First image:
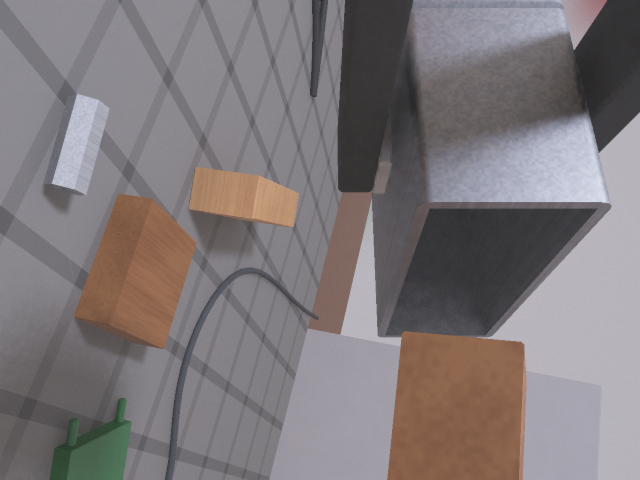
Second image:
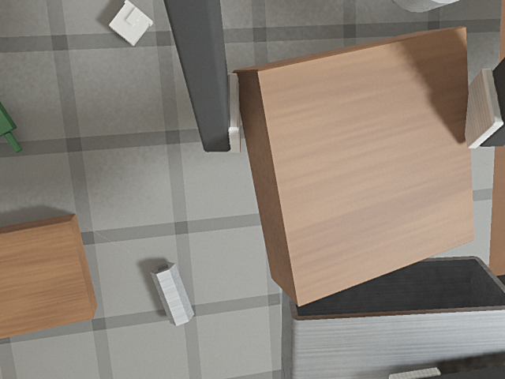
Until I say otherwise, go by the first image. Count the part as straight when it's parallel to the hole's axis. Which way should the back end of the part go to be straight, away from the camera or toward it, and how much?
Toward the camera, 7 degrees.
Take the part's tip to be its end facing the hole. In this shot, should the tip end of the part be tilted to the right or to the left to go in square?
It should be tilted to the left.
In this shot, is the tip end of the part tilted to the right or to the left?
It's tilted to the right.
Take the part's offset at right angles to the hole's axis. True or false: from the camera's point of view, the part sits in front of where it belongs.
False
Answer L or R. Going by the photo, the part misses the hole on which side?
R
